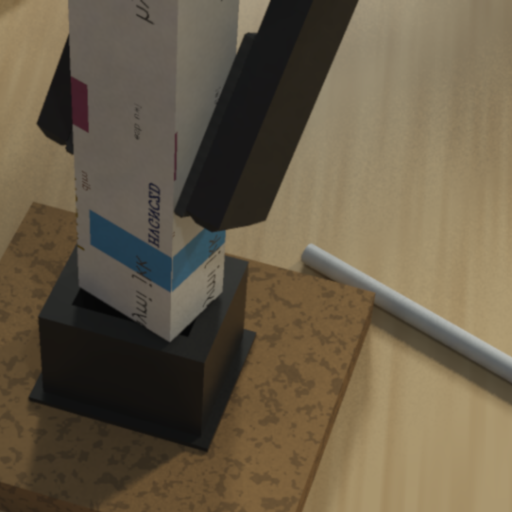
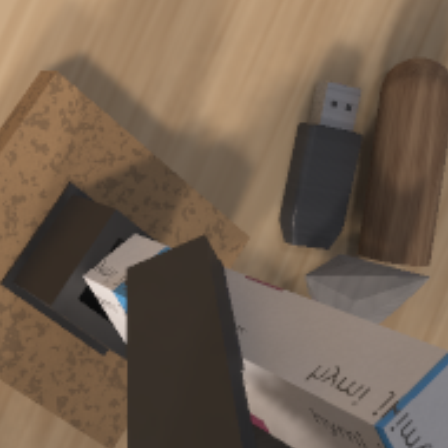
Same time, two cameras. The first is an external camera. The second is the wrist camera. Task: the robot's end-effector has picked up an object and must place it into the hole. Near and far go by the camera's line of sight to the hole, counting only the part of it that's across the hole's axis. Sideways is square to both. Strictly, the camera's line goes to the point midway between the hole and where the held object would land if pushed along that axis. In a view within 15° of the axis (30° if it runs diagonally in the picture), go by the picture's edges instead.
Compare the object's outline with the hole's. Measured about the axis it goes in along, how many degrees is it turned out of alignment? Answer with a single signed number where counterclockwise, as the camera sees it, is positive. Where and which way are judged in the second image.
-19 degrees

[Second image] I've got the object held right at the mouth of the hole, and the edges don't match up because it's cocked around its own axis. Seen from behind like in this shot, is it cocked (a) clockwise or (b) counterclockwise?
a

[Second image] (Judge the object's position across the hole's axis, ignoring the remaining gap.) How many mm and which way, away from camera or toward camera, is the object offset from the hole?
1.1 mm toward the camera.

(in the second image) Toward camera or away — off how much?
1.1 mm toward the camera.

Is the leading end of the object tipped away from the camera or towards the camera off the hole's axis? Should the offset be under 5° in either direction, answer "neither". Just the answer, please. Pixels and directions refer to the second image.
neither
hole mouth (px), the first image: [145, 288]
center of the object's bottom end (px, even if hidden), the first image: [150, 290]
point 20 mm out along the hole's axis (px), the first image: [145, 207]
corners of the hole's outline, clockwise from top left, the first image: [103, 241], [217, 272], [188, 337], [71, 304]
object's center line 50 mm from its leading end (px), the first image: [152, 71]
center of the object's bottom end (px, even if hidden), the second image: [129, 289]
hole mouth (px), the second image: [132, 293]
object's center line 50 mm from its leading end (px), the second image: [283, 365]
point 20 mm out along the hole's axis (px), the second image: [184, 319]
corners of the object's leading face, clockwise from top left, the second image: [85, 275], [132, 236], [172, 303], [126, 342]
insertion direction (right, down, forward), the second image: [-0.39, -0.14, 0.91]
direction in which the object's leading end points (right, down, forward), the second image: [-0.39, -0.14, 0.91]
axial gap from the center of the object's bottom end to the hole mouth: 0.2 mm
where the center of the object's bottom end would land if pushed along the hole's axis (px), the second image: [129, 289]
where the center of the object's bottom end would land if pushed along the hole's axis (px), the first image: [150, 291]
